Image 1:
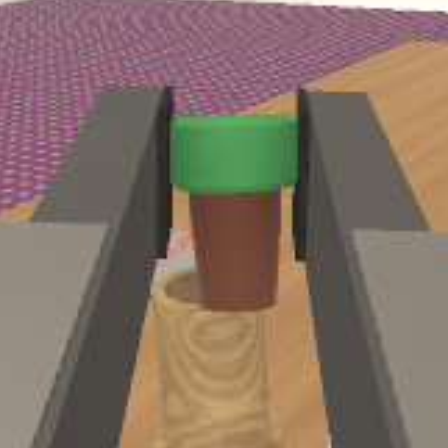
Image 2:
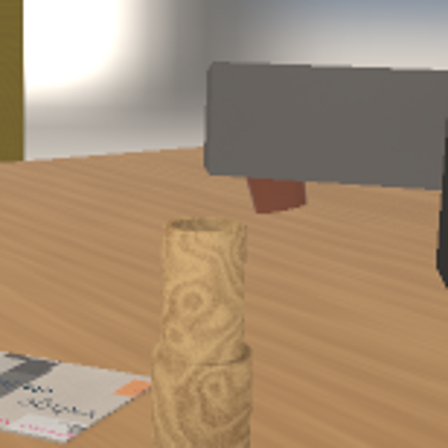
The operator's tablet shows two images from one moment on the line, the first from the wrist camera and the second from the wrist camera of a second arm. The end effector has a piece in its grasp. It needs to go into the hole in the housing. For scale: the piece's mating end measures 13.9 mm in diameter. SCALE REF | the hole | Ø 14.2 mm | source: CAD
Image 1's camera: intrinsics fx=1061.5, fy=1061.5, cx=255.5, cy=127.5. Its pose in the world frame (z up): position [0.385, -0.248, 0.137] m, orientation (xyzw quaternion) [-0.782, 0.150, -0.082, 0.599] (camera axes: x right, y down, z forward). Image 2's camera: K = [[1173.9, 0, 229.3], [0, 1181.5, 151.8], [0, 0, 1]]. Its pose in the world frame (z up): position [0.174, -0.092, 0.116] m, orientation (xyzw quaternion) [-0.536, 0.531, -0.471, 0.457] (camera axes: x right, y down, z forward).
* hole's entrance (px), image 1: (206, 286)
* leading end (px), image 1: (238, 304)
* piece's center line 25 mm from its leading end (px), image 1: (233, 139)
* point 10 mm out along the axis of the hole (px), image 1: (203, 230)
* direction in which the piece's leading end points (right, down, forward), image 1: [0.03, 1.00, 0.04]
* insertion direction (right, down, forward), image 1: [0.05, 0.96, 0.27]
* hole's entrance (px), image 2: (204, 224)
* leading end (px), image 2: (281, 208)
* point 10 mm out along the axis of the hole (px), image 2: (204, 179)
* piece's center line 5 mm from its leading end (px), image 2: (277, 186)
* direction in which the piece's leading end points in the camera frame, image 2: [0.19, 0.98, 0.04]
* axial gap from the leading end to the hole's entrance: 4 mm
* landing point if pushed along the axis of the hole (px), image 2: (280, 225)
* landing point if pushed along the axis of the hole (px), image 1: (240, 327)
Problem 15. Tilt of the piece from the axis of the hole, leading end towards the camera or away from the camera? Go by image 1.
towards
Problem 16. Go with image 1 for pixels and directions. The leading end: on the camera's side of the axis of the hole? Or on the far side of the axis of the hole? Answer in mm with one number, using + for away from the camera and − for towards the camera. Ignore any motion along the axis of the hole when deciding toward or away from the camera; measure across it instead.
-16
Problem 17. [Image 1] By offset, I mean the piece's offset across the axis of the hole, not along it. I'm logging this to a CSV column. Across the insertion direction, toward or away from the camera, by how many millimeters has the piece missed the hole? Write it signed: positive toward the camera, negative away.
16
